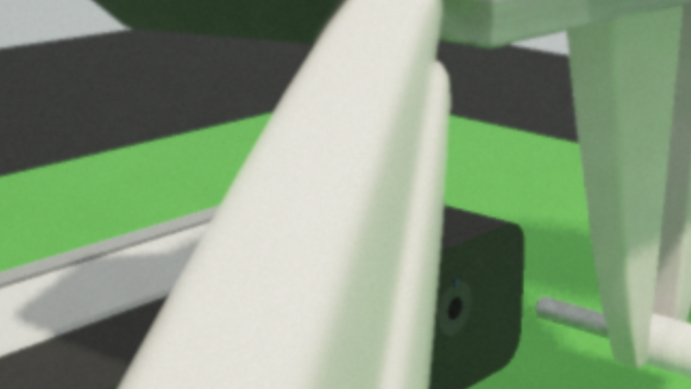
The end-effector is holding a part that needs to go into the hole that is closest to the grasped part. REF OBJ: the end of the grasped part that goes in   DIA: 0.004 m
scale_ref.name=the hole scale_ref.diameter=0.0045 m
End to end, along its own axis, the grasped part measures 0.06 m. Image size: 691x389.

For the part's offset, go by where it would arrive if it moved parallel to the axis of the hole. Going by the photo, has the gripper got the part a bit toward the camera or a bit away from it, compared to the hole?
A bit toward the camera, 3.4 mm.
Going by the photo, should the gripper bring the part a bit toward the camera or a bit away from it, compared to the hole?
A bit away from the camera, 3.4 mm.
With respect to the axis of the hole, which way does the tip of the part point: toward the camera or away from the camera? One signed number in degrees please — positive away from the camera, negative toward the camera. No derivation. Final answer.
0
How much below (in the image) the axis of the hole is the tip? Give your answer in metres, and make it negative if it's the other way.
-0.0047
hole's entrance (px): (454, 308)
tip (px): (539, 306)
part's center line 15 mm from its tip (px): (612, 327)
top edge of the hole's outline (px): (458, 296)
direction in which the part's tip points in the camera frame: [-0.84, -0.20, 0.51]
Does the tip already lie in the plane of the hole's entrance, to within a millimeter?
no
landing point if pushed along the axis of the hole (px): (452, 280)
